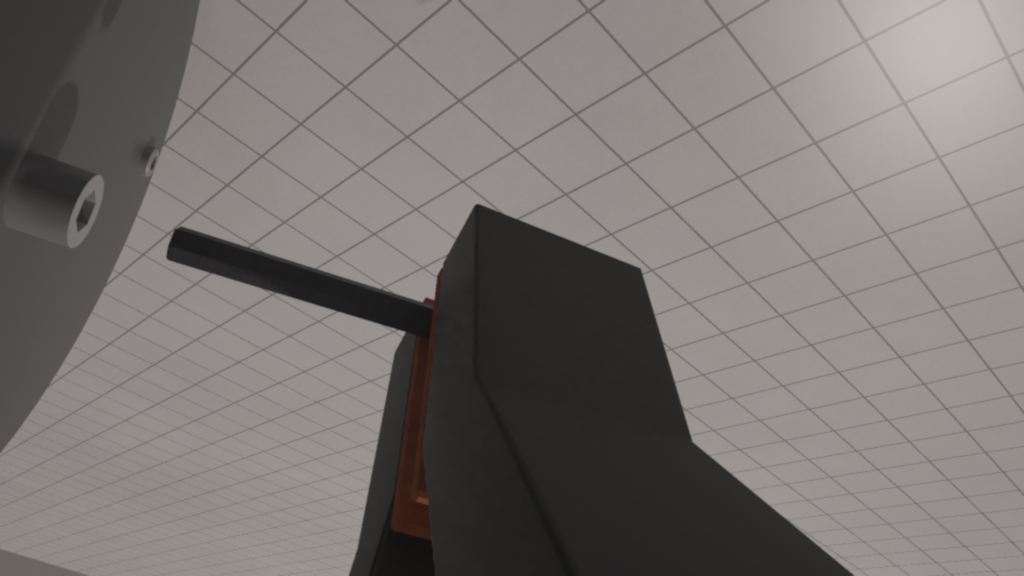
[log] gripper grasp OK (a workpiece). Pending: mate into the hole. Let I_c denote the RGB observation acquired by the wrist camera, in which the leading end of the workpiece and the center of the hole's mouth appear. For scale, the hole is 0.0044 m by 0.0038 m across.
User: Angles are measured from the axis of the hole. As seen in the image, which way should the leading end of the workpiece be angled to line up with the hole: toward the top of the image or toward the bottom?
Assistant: top
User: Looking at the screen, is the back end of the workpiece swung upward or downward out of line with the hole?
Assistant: upward
